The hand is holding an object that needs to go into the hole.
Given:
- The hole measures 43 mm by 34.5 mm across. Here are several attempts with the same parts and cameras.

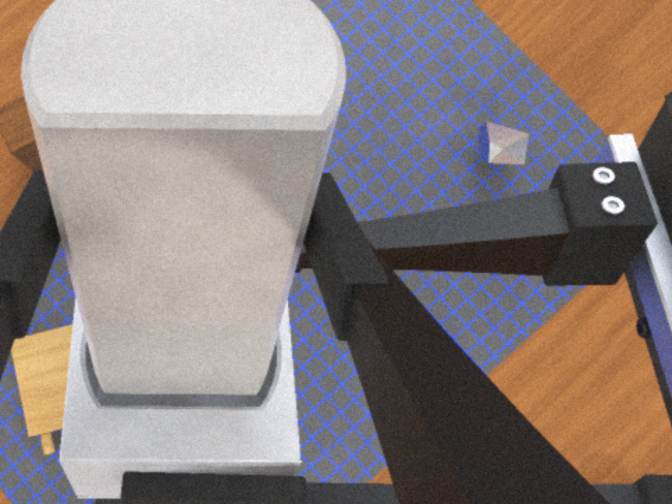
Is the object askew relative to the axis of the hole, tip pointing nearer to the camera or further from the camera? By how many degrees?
0 degrees

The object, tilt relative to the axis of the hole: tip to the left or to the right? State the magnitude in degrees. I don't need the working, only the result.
0 degrees

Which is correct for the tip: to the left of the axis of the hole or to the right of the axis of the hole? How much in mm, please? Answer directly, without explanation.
0.0 mm

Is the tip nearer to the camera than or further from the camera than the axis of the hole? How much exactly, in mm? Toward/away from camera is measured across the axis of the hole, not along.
0.0 mm
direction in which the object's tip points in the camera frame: [-0.01, 0.57, 0.82]
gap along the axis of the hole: 0.4 mm

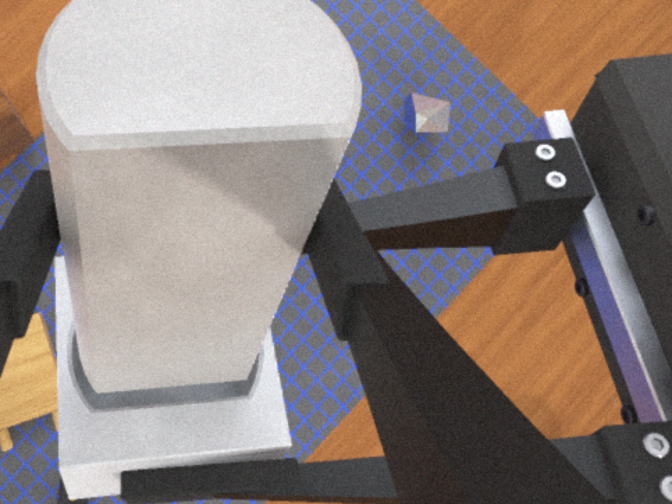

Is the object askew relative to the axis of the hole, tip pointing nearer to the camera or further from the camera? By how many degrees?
0 degrees

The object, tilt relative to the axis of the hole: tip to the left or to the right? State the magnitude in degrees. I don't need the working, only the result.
0 degrees

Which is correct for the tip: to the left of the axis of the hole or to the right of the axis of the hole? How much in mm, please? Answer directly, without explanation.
0.0 mm

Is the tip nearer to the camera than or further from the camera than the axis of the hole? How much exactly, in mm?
0.1 mm further
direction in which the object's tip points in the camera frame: [-0.07, 0.53, 0.84]
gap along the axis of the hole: 3.3 mm

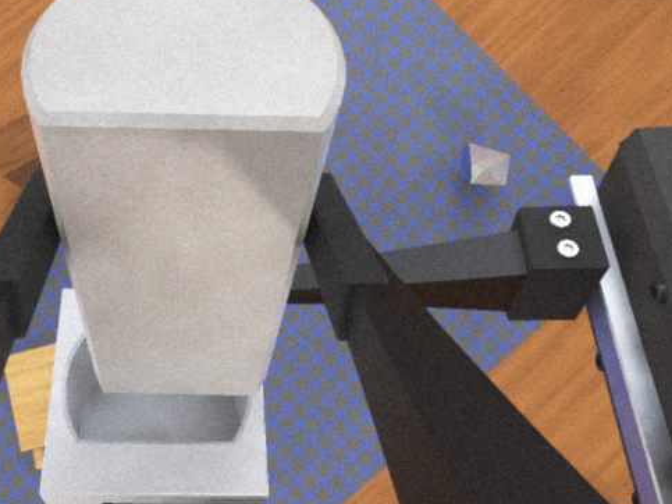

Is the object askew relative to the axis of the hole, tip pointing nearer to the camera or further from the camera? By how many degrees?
0 degrees

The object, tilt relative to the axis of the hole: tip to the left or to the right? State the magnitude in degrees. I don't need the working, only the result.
0 degrees

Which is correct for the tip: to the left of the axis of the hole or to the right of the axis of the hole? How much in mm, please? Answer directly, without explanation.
5.7 mm right

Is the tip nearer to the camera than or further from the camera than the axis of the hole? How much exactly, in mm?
3.5 mm further
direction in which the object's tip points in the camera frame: [-0.01, 0.57, 0.82]
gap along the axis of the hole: 12.7 mm

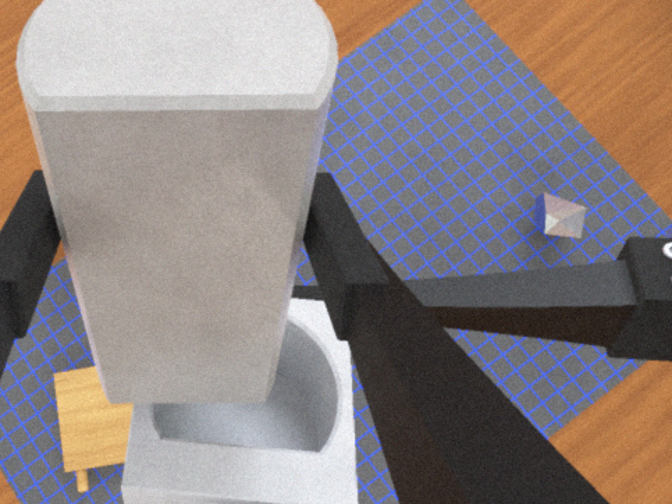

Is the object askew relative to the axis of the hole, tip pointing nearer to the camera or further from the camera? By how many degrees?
1 degree further

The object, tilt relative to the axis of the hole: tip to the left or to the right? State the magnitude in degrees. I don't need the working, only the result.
1 degree right

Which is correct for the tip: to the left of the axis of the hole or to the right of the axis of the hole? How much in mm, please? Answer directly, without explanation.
13.4 mm left

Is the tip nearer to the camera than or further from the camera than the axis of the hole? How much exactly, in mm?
1.2 mm further
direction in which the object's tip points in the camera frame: [0.01, 0.61, 0.79]
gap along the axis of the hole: 9.7 mm

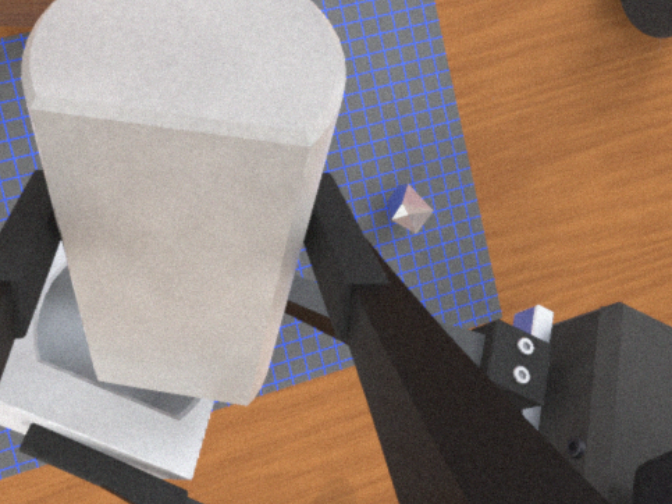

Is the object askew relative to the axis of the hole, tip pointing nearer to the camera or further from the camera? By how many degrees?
16 degrees further

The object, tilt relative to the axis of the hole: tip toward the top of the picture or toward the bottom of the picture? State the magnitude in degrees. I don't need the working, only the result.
22 degrees down

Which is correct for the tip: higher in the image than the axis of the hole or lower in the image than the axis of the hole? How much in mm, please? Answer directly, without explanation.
7.0 mm lower

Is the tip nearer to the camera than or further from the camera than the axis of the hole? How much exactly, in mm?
6.5 mm further
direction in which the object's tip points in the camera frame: [-0.01, 0.57, 0.82]
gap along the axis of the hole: 8.6 mm

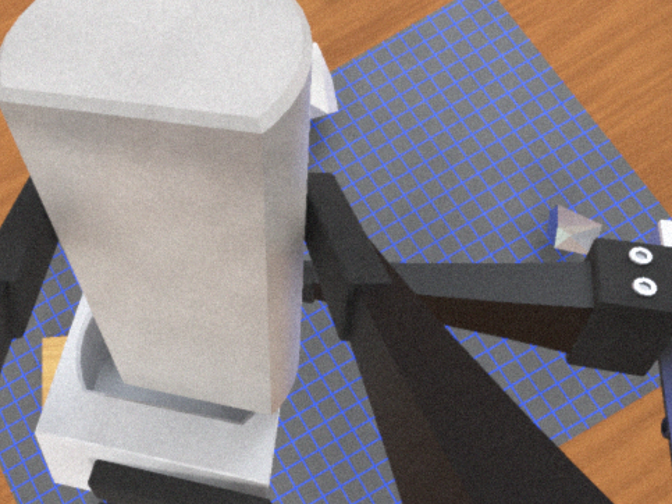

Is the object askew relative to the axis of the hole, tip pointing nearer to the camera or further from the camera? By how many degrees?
2 degrees further

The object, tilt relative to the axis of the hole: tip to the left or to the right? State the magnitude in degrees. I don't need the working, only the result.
7 degrees right

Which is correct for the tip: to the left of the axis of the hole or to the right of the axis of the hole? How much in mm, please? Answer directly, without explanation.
7.4 mm right

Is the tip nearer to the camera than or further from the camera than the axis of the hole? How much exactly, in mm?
1.5 mm nearer
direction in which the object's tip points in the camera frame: [0.10, 0.59, 0.80]
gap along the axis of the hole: 2.5 mm
